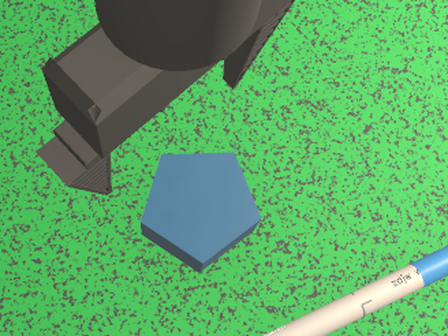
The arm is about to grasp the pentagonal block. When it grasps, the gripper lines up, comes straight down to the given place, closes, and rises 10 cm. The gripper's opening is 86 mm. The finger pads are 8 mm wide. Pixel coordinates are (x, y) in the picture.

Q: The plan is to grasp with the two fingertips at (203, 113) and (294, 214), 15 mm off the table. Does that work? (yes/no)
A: no
